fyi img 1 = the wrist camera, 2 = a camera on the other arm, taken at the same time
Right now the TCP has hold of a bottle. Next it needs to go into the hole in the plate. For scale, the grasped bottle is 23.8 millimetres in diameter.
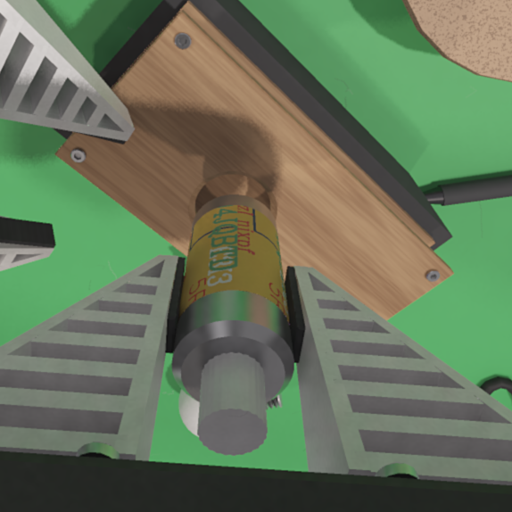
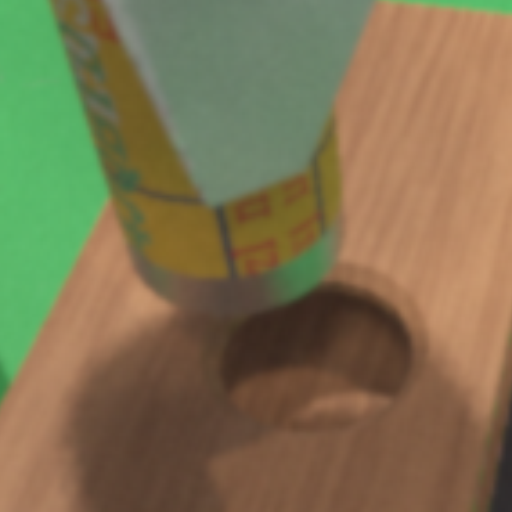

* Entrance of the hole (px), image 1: x=232, y=211
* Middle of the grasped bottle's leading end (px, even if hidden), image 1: x=234, y=228
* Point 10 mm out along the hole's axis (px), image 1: x=232, y=227
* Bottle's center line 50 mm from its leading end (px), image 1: x=232, y=368
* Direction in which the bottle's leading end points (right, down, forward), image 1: [0.01, -0.44, 0.90]
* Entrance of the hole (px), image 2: x=314, y=343
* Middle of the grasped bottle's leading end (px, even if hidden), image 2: x=240, y=246
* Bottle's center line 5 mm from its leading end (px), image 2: x=233, y=213
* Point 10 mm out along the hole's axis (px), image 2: x=307, y=290
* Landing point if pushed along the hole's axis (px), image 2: x=263, y=363
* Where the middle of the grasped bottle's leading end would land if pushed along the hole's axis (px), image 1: x=234, y=192
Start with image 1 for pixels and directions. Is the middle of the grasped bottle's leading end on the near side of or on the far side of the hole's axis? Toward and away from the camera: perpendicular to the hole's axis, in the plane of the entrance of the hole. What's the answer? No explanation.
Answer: Near side
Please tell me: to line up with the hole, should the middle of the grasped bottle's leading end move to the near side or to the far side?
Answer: Far side
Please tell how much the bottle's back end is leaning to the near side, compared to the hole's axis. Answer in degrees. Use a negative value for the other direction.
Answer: 0
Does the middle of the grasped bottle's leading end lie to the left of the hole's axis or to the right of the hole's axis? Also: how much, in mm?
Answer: Right, 0.6 mm
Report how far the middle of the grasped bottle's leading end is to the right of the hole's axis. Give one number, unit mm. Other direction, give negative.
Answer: 0.6
